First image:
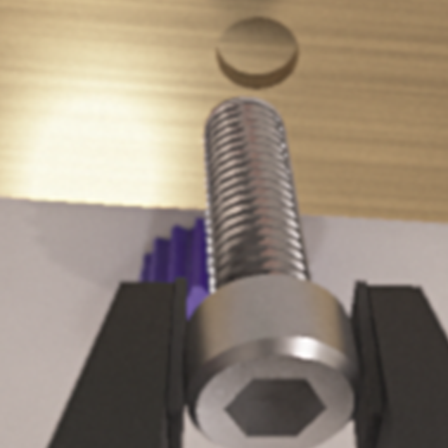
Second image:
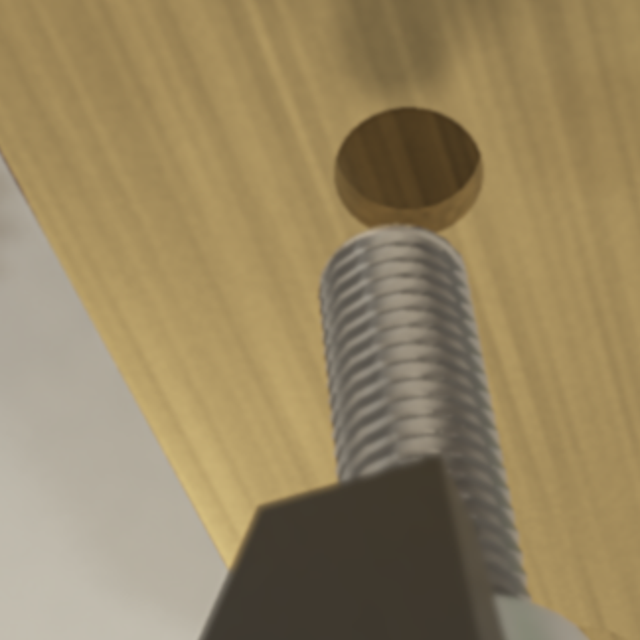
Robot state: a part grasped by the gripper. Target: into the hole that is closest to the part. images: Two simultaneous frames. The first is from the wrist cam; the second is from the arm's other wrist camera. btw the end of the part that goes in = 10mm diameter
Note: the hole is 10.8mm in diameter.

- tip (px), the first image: (243, 130)
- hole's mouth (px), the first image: (257, 54)
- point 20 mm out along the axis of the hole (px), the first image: (259, 152)
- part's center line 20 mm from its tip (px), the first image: (256, 237)
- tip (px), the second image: (392, 283)
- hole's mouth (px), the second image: (408, 174)
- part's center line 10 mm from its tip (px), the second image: (407, 384)
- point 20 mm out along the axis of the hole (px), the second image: (411, 348)
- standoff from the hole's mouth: 15.1 mm
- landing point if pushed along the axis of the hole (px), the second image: (392, 156)
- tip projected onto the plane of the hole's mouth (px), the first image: (243, 58)

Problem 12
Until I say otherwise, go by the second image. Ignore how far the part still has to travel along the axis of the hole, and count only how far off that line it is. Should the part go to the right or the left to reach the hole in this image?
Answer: The right

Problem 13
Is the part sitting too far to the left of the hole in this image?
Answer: Yes

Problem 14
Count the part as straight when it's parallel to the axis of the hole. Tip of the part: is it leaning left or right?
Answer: Left.

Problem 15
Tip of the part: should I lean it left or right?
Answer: Right.

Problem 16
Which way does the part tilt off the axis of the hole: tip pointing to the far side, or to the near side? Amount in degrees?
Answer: 2° to the near side

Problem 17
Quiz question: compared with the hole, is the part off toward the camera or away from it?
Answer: Toward it

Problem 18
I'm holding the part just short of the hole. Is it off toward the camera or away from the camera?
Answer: It's off toward the camera.
